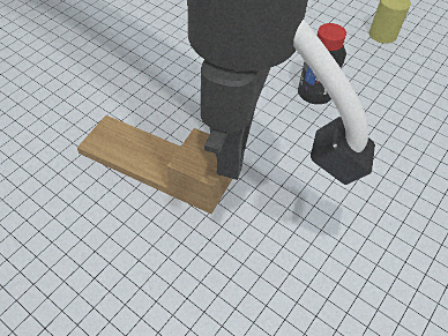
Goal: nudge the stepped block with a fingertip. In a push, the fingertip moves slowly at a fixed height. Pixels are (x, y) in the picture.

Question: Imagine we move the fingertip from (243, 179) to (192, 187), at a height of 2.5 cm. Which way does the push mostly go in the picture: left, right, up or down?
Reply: left

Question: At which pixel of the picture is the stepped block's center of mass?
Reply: (179, 164)

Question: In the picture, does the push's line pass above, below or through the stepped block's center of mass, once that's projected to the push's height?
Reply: Below it

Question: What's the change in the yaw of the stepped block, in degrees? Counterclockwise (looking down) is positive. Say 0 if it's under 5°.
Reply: -15
